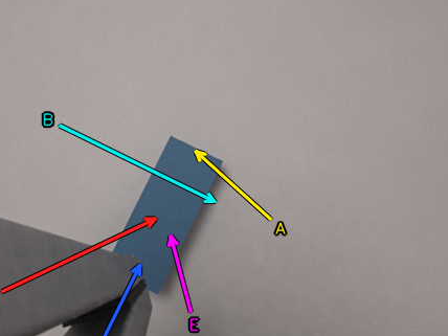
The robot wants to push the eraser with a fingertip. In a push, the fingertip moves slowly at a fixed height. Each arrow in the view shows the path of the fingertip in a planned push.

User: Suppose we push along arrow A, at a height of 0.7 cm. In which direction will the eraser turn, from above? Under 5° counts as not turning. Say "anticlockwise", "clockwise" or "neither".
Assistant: anticlockwise
